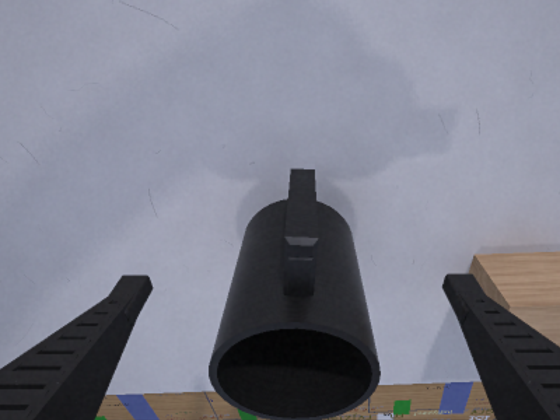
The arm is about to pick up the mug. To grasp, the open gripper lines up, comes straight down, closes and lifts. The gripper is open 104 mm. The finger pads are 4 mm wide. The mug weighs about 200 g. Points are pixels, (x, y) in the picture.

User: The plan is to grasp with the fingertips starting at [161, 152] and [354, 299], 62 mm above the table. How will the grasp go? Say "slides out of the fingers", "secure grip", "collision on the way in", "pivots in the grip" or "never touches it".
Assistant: collision on the way in
